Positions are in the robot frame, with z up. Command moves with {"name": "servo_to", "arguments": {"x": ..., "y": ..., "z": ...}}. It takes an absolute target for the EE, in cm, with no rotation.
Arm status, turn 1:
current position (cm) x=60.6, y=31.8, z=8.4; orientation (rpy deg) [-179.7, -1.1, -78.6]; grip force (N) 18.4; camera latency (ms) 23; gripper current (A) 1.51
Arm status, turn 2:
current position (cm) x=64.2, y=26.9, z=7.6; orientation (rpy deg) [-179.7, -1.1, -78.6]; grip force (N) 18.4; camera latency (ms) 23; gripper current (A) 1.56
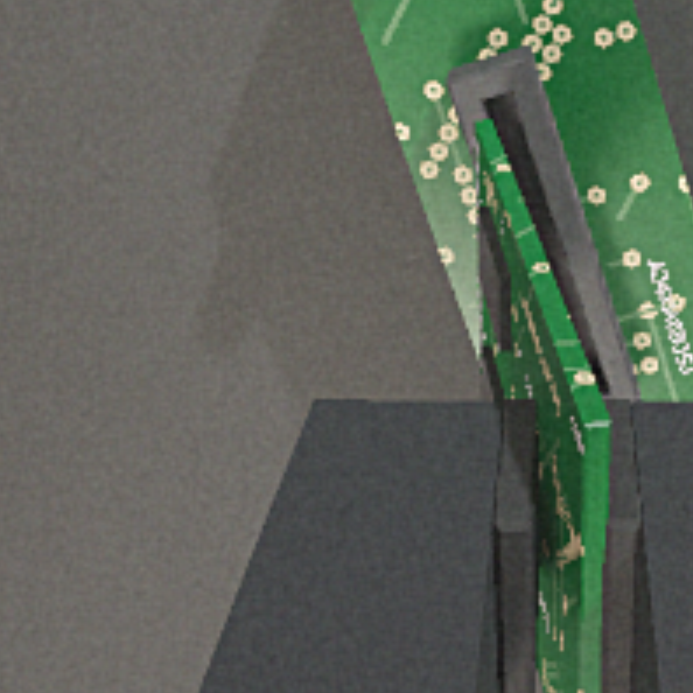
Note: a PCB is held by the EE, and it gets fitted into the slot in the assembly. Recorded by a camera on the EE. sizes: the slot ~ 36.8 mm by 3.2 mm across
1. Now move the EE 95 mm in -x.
{"name": "servo_to", "arguments": {"x": 54.7, "y": 26.9, "z": 7.6}}
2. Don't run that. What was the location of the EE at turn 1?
x=60.6, y=31.8, z=8.4
